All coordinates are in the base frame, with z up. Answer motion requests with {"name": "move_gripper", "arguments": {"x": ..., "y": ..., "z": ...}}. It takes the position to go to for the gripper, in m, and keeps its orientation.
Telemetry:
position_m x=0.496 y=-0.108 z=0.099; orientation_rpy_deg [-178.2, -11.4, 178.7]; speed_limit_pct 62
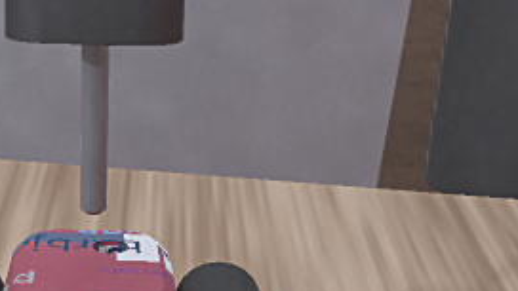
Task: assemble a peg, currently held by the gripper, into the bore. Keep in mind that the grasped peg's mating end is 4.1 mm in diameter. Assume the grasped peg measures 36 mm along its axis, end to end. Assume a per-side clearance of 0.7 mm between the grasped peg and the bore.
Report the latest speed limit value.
62%
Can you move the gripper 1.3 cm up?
{"name": "move_gripper", "arguments": {"x": 0.496, "y": -0.108, "z": 0.112}}
